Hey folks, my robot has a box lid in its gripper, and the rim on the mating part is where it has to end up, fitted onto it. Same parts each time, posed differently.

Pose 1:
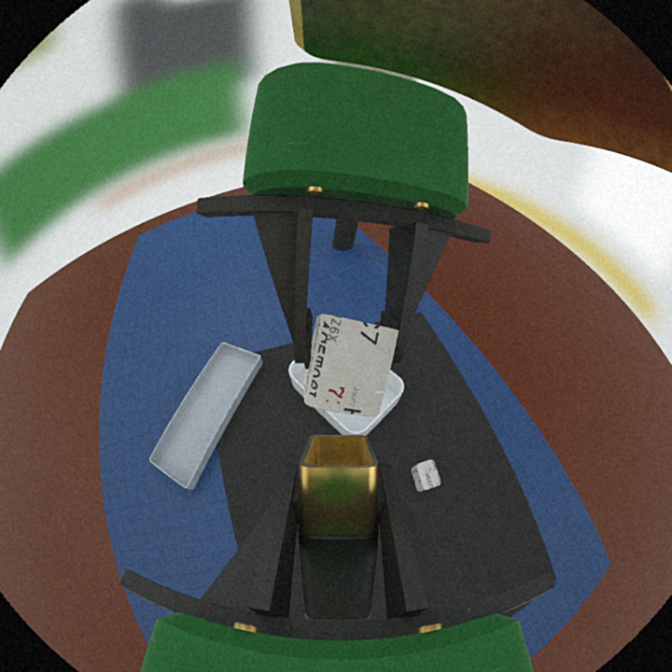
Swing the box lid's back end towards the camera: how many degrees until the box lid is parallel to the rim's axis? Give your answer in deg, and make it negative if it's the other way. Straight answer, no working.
-8
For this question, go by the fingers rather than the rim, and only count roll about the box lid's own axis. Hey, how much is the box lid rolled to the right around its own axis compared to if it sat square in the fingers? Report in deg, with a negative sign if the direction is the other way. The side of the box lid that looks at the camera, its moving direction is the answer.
-2
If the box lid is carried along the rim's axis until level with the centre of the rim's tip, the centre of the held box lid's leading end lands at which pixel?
x=336, y=435

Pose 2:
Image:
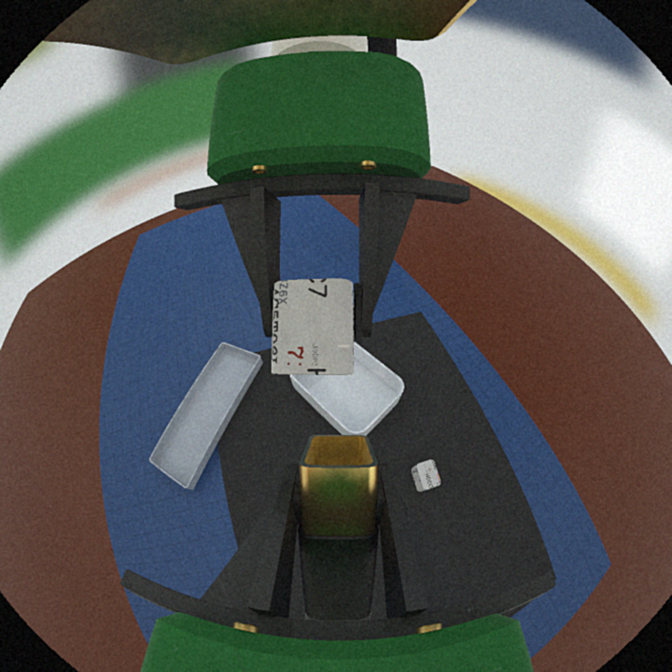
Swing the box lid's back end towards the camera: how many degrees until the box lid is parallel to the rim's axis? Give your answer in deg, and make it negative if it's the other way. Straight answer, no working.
0
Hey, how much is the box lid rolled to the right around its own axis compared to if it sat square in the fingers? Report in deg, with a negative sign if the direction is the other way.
-4
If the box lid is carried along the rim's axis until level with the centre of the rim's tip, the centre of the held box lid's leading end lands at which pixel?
x=318, y=438

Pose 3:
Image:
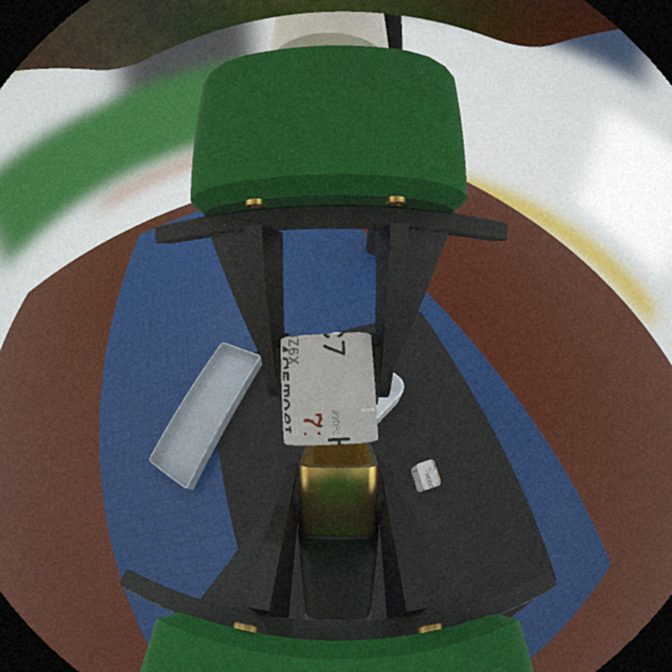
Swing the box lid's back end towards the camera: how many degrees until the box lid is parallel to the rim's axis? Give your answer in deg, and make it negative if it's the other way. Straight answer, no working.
8
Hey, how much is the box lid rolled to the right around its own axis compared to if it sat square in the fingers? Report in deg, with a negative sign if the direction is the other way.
0
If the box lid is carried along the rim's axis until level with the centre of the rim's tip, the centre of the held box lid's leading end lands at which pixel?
x=332, y=448

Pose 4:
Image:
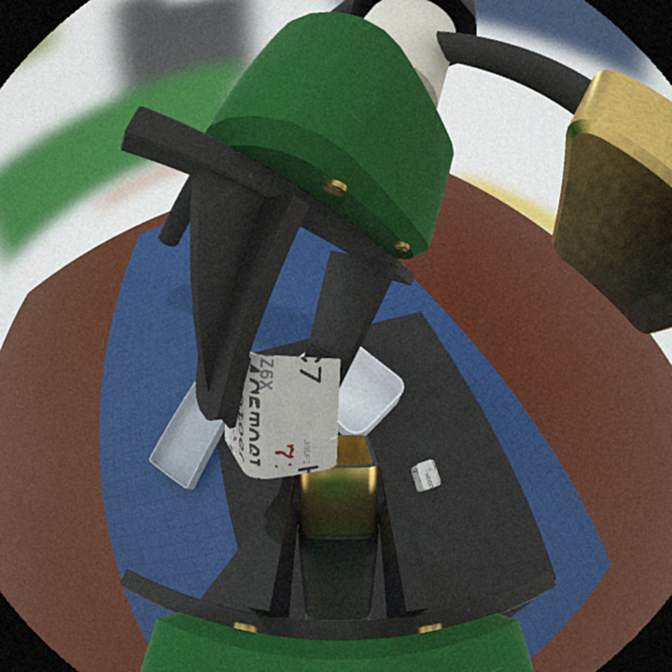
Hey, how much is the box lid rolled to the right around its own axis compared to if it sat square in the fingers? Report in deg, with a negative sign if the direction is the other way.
-21
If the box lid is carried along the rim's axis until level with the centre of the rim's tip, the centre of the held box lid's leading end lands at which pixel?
x=274, y=453

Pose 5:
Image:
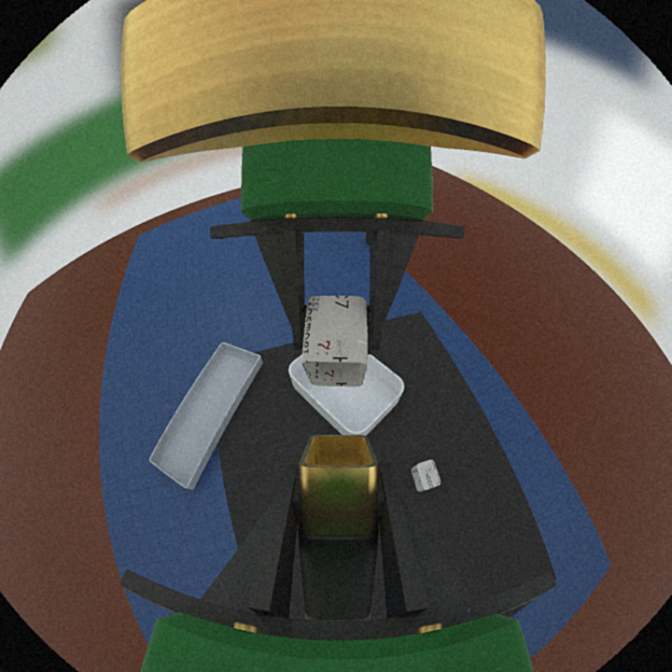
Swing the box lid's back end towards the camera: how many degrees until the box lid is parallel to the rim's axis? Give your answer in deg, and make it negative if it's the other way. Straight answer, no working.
19
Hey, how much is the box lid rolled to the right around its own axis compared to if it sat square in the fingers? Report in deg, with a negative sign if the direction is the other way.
-1
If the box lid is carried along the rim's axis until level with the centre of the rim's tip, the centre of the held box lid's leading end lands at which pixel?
x=335, y=426
